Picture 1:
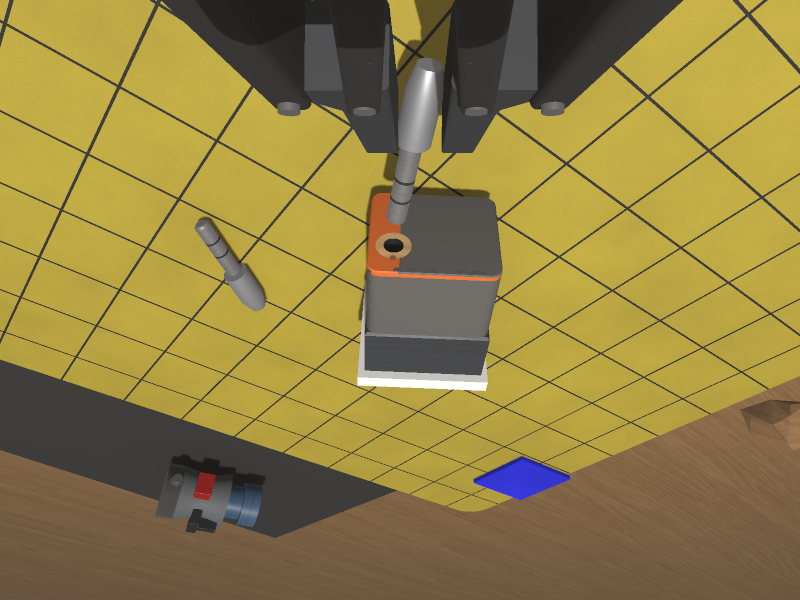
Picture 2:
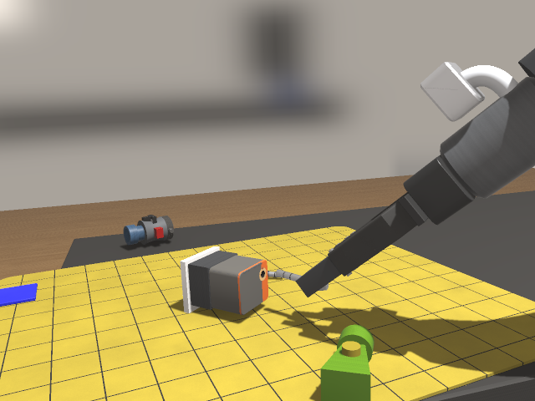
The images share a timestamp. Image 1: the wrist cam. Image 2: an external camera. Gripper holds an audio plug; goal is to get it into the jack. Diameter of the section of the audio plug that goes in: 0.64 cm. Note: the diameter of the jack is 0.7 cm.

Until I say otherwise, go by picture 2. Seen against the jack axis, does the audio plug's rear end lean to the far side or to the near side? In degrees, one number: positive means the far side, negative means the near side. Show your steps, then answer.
If it were straight, the audio plug would be seen about 60° from end-on
It's seen about 54° from end-on
Its rear end leans 60 - 54 = 6° to the near side, so its leading end points to the far side
=> -6

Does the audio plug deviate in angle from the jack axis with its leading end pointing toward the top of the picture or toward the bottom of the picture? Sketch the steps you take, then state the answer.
Leading end at x=277, y=272
50 mm back along its center line: x=322, y=285
If it were straight, that would be at x=326, y=281
The difference has a component of 4.8 px toward the bottom of the picture
At about 1.17 px/mm, that's 4.8 / 1.17 = 4.1 mm
Its rear end leans asin(4.1 / 50) = 5° that way, so its leading end points toward the top of the picture
=> Up

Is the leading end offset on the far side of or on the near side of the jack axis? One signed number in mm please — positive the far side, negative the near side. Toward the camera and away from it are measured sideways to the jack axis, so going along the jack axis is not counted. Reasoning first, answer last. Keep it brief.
Picture 2: leading end at x=277, y=272, jack at x=262, y=274
Picture 1: leading end at x=395, y=219, jack at x=393, y=245
Let g be the gap along the axis, d the offset away from picture 2's camera, and s the offset downward in picture 2
s ≈ -3.9 mm
In picture 2 it looks 12.7 mm out along the axis: 0.86 g + 0.52 d = 12.7
In picture 1 it looks 0.3 mm across the axis (right is positive): -0.92 d + 0.4 s = 0.3
Solving: g = 16.0 mm, d = -2.0 mm
=> -2.0
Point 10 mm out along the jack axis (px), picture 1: x=394, y=224
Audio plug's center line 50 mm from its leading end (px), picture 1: x=427, y=77
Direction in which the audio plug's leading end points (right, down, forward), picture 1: [-0.17, 0.66, 0.73]
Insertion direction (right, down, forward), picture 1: [-0.04, 0.65, 0.76]
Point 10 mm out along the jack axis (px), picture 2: x=271, y=275
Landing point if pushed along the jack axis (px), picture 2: x=262, y=269
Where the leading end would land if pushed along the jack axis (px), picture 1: x=393, y=254
